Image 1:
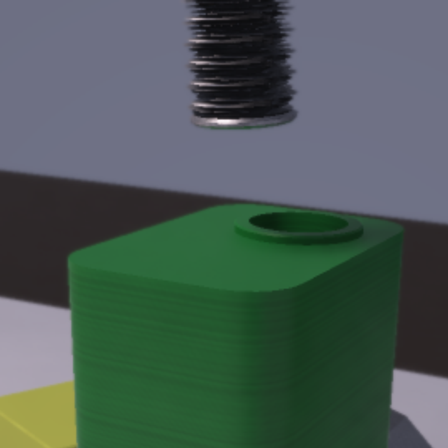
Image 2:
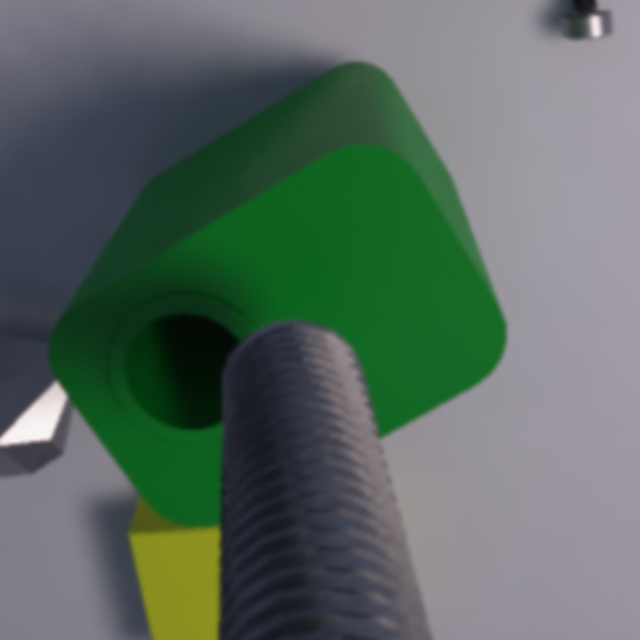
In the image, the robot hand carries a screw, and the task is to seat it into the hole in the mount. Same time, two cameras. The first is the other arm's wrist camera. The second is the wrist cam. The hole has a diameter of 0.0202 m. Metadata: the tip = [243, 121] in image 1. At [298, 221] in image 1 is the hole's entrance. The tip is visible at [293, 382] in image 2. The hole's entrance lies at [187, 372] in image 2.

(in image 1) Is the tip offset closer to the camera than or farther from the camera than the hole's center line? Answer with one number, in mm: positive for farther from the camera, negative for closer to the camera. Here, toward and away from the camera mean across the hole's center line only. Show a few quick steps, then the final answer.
Image 1: tip at [243, 121], hole at [298, 221]
Image 2: tip at [293, 382], hole at [187, 372]
Let g be the gap along the axis, d the offset away from image 1's camera, and s the offset to the right in image 1
s ≈ -10.9 mm
In image 1 it looks 17.5 mm out along the axis: 0.98 g + 0.2 d + 0.01 s = 17.5
In image 2 it looks -3.1 mm out along the axis: 0.41 g + 0.89 d - 0.22 s = -3.1
Solving: g = 21.2 mm, d = -16.0 mm
Final answer: -16.0

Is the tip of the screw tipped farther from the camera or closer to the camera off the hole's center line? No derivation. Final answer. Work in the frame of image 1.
Farther
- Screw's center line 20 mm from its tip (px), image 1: [237, 2]
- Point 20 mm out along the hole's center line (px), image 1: [302, 119]
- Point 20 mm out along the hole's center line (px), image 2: [170, 426]
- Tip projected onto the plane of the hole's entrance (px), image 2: [298, 328]
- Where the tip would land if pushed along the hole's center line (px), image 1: [241, 237]

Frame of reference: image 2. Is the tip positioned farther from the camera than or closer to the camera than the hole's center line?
Closer
